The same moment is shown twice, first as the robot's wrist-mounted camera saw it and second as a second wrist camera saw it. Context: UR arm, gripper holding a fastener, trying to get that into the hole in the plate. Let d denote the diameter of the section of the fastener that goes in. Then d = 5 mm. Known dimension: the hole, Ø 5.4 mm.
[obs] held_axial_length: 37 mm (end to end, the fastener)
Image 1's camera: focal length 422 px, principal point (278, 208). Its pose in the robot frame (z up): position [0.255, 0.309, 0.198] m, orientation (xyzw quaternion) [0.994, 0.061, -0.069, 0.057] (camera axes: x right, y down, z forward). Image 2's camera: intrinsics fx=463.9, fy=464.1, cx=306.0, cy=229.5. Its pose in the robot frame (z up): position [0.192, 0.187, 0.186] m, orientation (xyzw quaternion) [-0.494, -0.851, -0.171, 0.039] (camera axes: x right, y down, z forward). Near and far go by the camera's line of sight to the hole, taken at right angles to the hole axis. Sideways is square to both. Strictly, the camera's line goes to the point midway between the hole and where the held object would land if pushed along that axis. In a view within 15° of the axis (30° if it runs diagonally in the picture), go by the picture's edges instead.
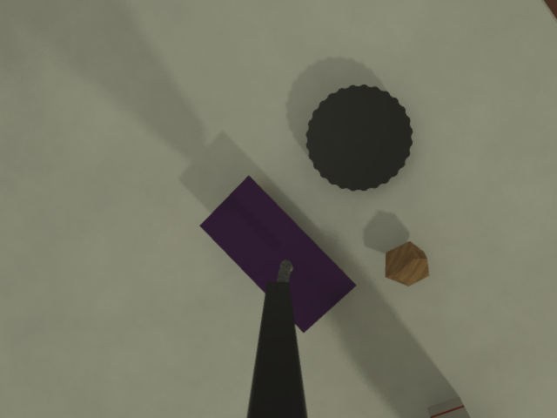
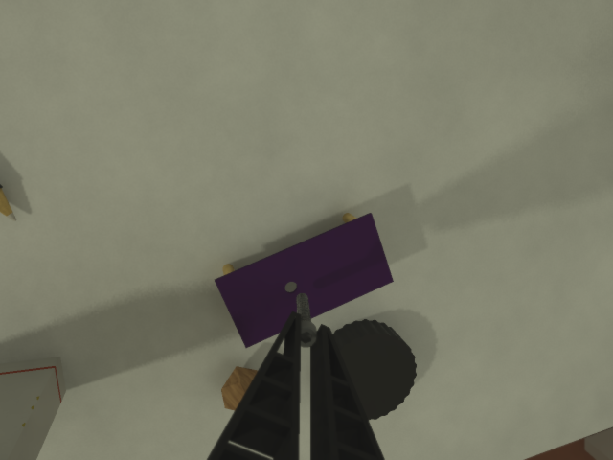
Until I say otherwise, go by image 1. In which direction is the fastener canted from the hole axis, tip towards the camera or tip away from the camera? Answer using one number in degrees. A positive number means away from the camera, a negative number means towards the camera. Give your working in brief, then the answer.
Tip at (286, 264)
10 mm back along its center line: (284, 274)
If it were straight, that would be at (283, 270)
The difference has a component of 3.6 px away from the camera
At about 2.26 px/mm, that's 3.6 / 2.26 = 1.6 mm
Its tail end leans asin(1.6 / 10) = 9° that way, so its tip points towards the camera
So: -9
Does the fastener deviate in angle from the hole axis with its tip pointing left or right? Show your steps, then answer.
Tip at (286, 264)
10 mm back along its center line: (284, 274)
If it were straight, that would be at (283, 270)
The difference has a component of 2.8 px right
At about 2.34 px/mm, that's 2.8 / 2.34 = 1.2 mm
Its tail end leans asin(1.2 / 10) = 7° that way, so its tip points left
So: left
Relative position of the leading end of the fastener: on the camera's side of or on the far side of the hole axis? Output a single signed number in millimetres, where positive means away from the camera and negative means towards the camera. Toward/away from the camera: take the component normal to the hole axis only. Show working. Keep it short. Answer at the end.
Image 1: tip at (286, 264), hole at (287, 267)
Image 2: tip at (302, 298), hole at (291, 287)
Let g be the gap along the axis, d the offset away from image 1's camera, and s the offset to the right in image 1
s ≈ -1.1 mm
In image 1 it looks -1.1 mm out along the axis: 0.27 g + 0.96 d + 0.01 s = -1.1
In image 2 it looks 6.0 mm out along the axis: 0.42 g - 0.89 d + 0.19 s = 6.0
Solving: g = 7.8 mm, d = -3.3 mm
So: -3.3
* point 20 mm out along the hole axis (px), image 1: (281, 279)
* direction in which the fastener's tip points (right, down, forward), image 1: [0.11, -0.30, 0.95]
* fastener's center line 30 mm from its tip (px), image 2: (305, 328)
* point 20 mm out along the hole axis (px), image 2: (301, 306)
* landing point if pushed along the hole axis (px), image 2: (298, 291)
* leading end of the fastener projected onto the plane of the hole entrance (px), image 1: (288, 260)
